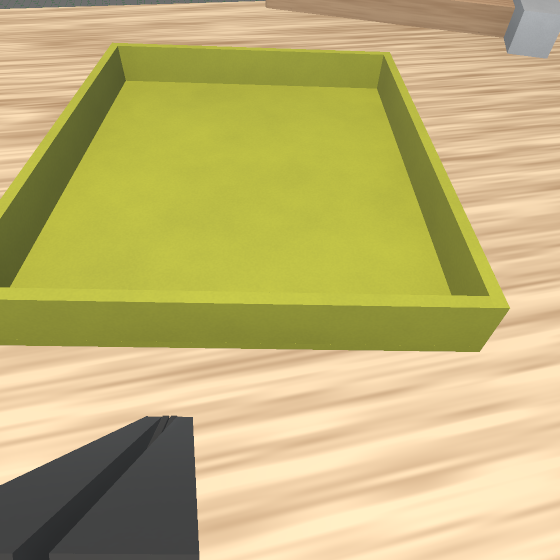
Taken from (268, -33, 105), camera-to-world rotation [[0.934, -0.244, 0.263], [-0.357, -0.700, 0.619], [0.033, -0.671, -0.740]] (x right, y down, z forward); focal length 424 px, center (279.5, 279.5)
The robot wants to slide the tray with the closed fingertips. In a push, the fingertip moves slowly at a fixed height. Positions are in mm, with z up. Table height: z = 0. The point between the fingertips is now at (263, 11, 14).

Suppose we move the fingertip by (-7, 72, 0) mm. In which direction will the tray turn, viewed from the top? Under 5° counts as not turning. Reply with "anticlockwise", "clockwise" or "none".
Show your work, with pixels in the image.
The push goes from (170, 424) to (104, 227).
In the image, it goes mostly up.
The center of mass is at (244, 164). Projected to the push's height, it's at (243, 145).
The push's line passes left of the center of mass.
Pushing up, left of the center of mass, turns it clockwise.
Answer: clockwise
